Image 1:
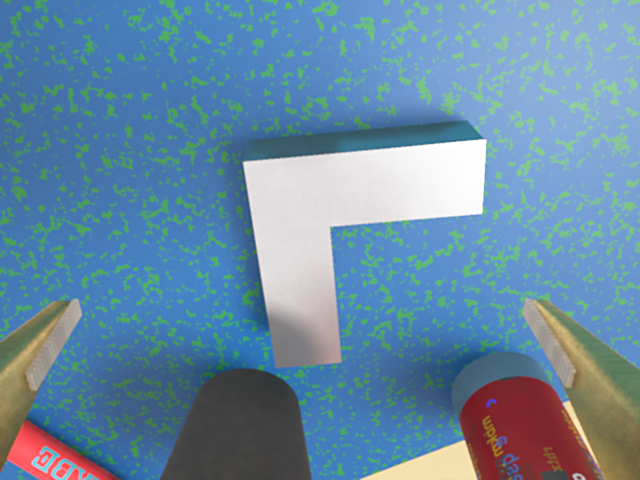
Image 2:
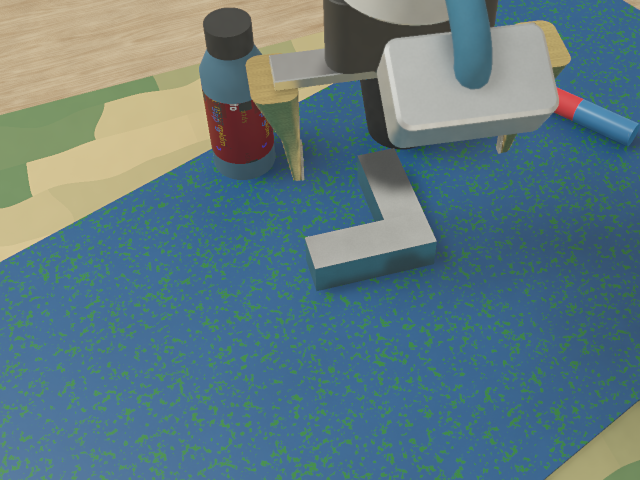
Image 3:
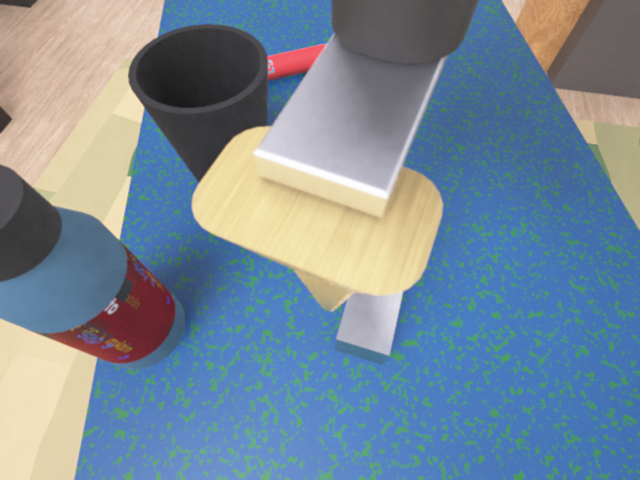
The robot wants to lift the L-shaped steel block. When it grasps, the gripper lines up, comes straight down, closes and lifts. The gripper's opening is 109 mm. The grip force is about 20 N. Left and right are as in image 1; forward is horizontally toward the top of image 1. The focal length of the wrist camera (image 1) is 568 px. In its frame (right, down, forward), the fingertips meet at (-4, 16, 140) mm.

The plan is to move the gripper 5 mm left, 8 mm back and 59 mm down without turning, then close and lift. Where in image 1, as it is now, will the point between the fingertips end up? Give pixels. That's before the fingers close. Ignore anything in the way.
(290, 228)

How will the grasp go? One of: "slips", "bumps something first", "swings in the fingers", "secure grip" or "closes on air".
secure grip

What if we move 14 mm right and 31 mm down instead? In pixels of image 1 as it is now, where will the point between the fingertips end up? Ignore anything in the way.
(351, 245)

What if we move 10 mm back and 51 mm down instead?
(305, 244)
